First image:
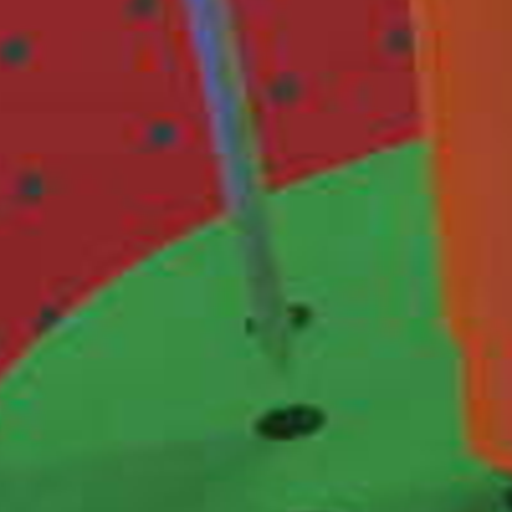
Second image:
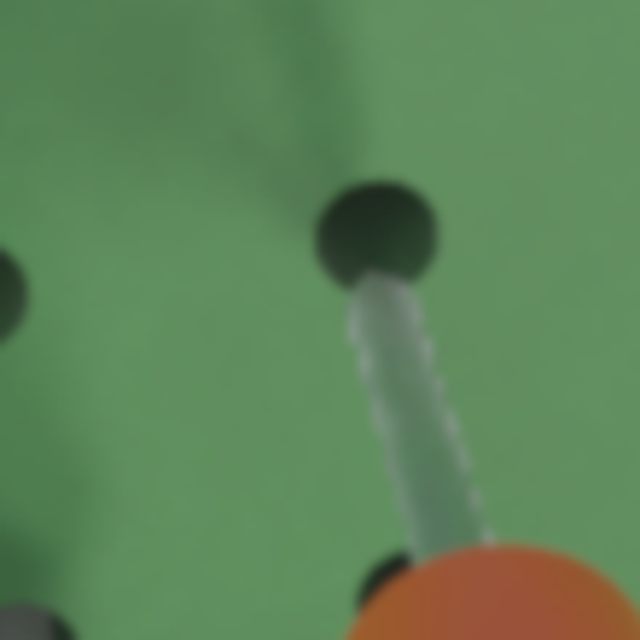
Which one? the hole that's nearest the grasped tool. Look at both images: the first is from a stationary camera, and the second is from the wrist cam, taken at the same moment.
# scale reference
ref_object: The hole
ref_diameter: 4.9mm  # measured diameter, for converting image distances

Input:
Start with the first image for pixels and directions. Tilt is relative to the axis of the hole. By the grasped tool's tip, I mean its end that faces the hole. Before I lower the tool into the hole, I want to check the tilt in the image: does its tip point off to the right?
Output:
Yes

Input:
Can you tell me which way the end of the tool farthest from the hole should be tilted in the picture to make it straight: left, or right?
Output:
Right

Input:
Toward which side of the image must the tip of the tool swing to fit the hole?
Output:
Left
